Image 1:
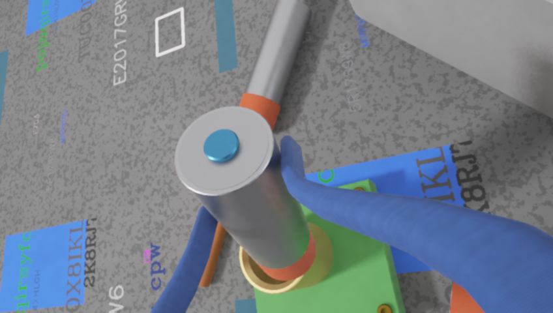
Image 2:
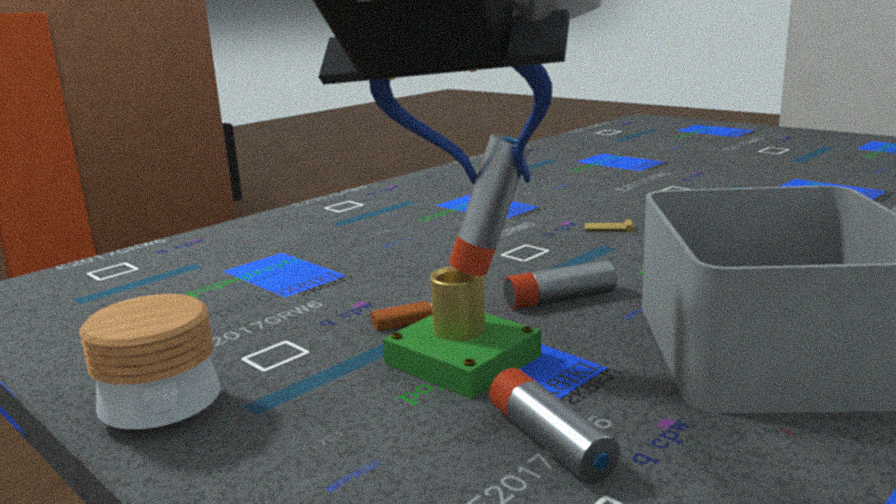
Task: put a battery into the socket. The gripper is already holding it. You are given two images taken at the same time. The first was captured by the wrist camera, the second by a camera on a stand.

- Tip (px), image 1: (286, 250)
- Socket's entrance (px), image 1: (272, 253)
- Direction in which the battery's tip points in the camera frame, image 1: [0.21, 0.50, 0.84]
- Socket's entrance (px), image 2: (456, 274)
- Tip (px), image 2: (467, 268)
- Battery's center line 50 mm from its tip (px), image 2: (498, 178)
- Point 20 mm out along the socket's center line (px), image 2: (455, 239)
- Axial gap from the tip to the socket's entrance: 5.6 mm
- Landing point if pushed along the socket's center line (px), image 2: (468, 278)
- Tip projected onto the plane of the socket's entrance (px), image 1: (292, 250)
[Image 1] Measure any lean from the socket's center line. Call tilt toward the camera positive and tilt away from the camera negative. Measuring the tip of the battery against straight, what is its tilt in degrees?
-11.5°
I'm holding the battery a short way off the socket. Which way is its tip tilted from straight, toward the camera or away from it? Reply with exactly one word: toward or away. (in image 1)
away
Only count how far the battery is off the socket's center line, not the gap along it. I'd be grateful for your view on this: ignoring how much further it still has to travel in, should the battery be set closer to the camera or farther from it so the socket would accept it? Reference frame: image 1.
farther
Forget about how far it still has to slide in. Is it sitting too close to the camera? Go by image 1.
Yes
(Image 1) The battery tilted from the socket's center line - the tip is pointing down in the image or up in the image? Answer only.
Down
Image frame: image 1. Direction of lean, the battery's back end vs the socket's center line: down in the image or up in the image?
Up
